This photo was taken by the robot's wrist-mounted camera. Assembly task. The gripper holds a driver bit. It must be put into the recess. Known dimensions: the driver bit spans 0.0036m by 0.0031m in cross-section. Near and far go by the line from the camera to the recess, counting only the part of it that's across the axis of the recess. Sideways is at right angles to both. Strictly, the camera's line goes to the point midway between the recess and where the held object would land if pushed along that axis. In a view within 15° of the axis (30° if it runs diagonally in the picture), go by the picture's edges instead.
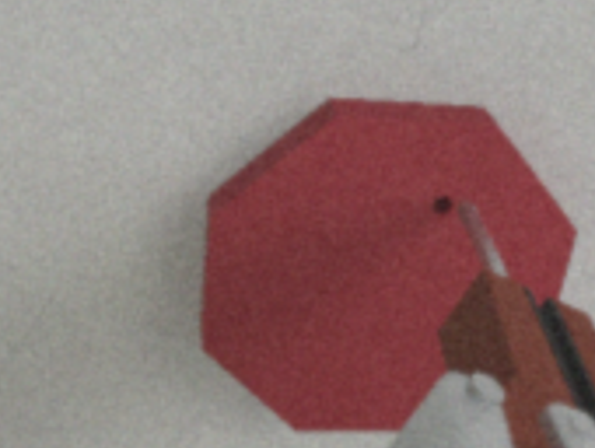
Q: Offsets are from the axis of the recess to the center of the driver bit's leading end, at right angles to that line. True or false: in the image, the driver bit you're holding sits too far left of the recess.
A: False
